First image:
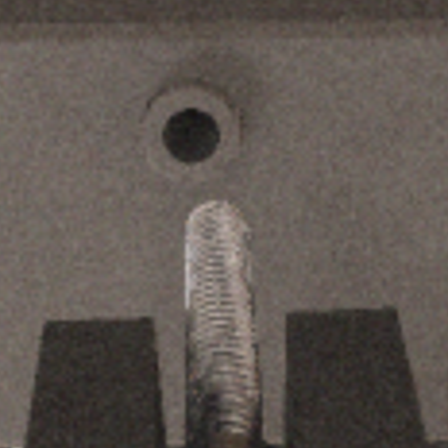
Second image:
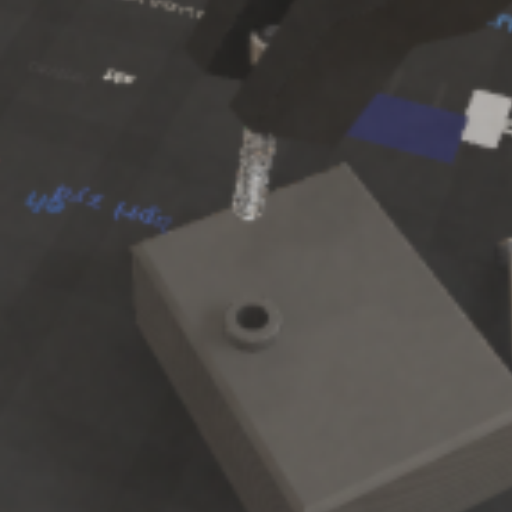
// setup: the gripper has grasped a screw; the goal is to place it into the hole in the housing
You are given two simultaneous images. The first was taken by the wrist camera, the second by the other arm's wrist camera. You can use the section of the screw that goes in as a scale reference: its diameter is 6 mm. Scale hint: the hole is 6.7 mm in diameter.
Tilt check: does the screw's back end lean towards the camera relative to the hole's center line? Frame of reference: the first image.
No
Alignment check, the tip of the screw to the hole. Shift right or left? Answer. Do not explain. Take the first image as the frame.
Left
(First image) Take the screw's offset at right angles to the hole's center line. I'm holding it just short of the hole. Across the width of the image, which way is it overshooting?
To the right.
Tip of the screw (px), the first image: (216, 227)
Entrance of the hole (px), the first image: (191, 136)
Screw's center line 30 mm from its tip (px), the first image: (224, 419)
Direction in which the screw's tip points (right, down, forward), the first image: [-0.02, -0.33, 0.94]
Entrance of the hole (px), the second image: (252, 317)
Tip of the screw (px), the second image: (247, 210)
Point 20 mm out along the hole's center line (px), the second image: (253, 253)
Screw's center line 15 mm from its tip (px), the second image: (257, 152)
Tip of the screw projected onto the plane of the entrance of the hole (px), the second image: (245, 308)
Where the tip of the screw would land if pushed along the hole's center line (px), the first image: (213, 134)
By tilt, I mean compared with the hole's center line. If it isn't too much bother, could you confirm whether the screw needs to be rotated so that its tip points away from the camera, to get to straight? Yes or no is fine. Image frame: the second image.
Yes
